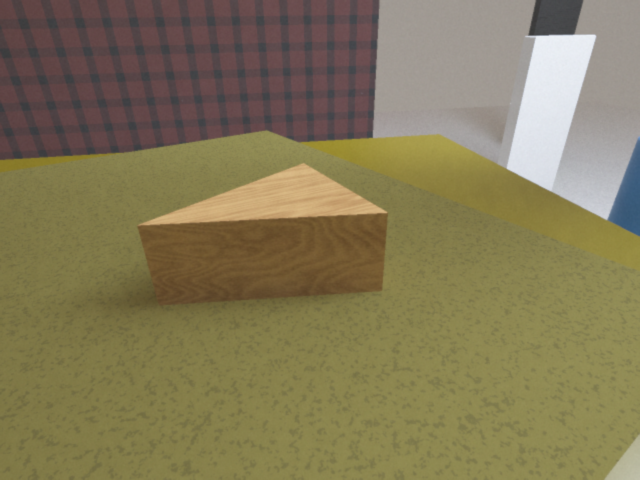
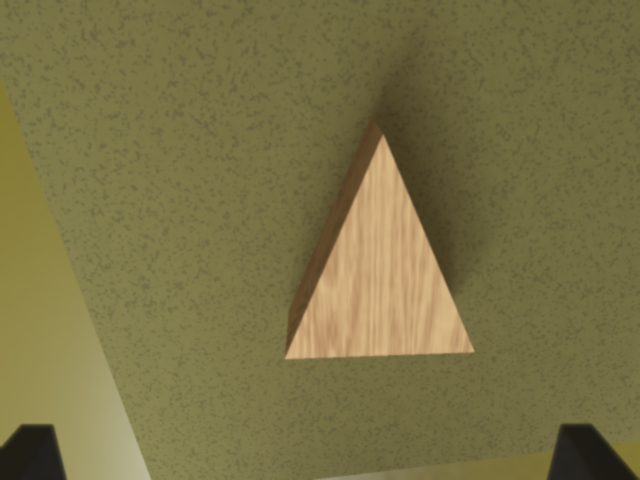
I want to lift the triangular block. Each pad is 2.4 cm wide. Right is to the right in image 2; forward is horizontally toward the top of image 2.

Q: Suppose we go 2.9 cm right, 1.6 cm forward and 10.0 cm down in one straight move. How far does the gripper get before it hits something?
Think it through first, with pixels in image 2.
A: Path of the gripper's tip: (309, 478) to (394, 199)
Height above the table: 13.5 cm to 3.4 cm
Nothing is in the way.
Answer: All the way
